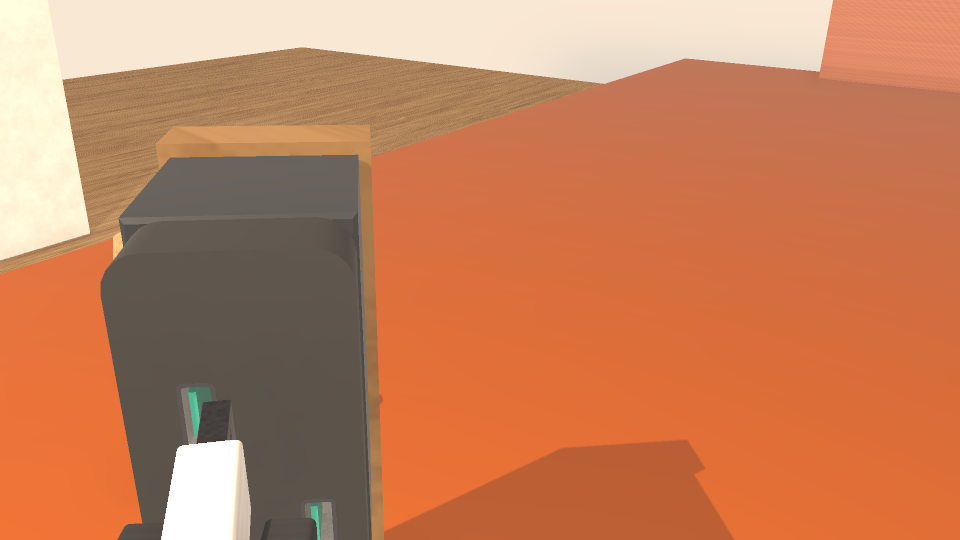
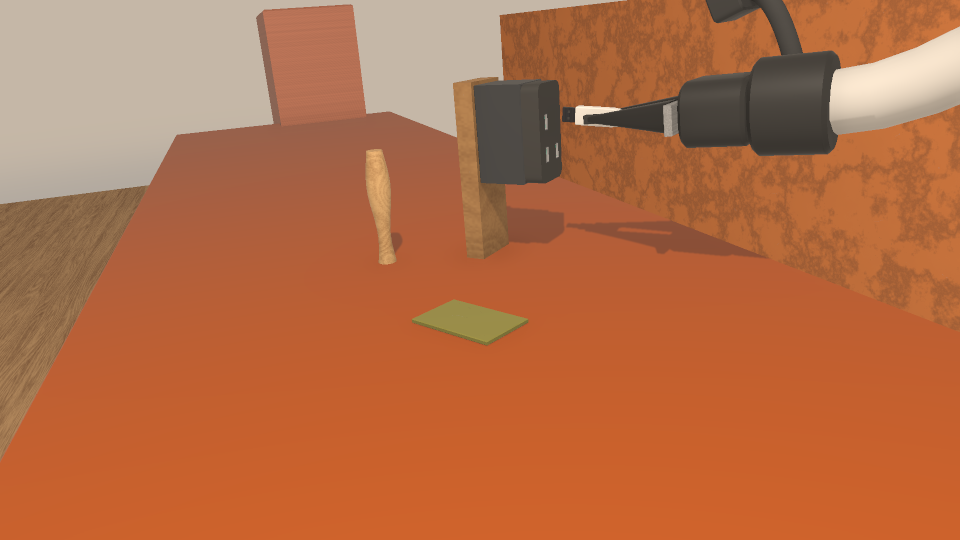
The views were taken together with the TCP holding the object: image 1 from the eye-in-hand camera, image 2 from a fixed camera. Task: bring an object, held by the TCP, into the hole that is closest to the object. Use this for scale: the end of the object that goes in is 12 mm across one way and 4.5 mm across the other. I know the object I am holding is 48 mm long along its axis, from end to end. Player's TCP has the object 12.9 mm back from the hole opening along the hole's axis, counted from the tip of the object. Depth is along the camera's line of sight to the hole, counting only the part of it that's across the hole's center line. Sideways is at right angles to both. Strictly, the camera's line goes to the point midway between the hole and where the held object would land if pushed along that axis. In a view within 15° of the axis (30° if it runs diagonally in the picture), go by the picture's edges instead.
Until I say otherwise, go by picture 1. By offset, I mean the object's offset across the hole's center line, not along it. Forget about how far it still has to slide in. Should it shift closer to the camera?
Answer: No
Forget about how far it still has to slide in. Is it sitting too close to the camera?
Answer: Yes
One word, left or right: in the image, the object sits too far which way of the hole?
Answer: right
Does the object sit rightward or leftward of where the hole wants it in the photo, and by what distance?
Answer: Rightward, 4 mm
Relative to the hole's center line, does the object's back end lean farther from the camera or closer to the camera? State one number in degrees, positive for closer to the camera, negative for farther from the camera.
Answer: -3
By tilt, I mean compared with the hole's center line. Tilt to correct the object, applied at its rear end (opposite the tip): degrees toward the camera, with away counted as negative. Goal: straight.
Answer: 3°
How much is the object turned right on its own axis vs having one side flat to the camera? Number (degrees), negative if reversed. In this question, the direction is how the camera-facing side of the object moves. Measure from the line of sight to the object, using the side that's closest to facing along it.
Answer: -11
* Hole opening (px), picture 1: (199, 416)
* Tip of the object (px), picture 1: (220, 429)
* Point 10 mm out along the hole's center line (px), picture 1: (188, 449)
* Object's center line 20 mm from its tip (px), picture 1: (211, 516)
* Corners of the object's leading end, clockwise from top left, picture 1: (201, 401), (230, 398), (238, 455), (211, 458)
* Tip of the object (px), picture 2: (563, 114)
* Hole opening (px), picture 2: (546, 122)
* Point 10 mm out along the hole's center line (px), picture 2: (556, 122)
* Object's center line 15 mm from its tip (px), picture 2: (580, 115)
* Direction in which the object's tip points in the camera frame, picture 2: [-0.91, -0.15, 0.40]
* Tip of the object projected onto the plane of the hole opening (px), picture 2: (549, 114)
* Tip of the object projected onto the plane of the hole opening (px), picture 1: (232, 388)
